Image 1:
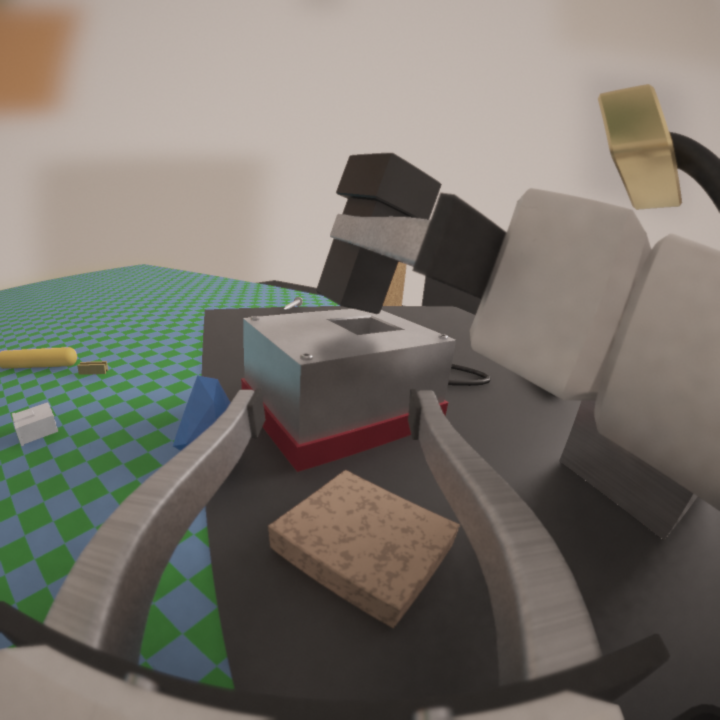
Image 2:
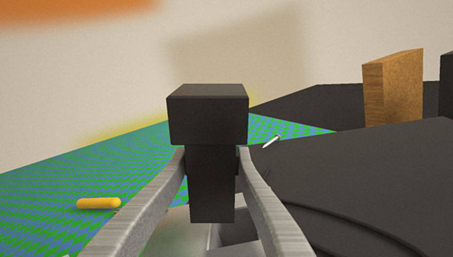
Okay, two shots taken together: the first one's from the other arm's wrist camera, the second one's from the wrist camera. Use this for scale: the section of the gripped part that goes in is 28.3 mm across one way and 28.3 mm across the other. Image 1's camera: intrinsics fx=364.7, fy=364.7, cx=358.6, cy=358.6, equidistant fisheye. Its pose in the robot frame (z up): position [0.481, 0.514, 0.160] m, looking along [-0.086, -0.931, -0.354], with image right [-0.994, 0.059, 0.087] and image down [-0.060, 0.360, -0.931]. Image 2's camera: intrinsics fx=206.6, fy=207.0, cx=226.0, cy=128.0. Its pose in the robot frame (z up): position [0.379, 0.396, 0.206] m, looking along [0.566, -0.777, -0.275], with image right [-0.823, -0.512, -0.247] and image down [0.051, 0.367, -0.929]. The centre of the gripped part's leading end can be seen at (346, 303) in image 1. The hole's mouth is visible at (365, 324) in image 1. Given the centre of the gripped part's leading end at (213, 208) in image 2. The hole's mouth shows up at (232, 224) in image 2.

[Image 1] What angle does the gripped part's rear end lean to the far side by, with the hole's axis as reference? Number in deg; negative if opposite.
4.9
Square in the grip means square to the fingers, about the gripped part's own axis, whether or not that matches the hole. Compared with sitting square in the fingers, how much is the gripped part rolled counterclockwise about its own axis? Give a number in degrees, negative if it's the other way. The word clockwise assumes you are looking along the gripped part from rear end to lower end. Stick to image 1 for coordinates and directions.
0.0
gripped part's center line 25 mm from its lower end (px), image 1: (361, 262)
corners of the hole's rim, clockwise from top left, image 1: (328, 319), (370, 315), (402, 329), (358, 334)
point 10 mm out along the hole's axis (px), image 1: (366, 307)
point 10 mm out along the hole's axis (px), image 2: (228, 213)
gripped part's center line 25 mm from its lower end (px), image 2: (212, 178)
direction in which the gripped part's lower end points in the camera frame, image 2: [0.00, 0.93, 0.36]
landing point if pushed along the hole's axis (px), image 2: (218, 222)
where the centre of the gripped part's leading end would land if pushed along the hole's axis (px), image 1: (345, 323)
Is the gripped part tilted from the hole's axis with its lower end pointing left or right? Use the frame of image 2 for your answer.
left
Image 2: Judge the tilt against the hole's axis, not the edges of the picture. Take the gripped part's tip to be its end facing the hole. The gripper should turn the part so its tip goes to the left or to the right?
So the tip goes to the right.
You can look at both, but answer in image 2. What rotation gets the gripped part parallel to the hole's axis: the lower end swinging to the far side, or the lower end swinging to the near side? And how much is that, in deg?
7.6° to the near side
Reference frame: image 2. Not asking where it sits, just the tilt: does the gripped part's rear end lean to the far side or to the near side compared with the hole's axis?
near side
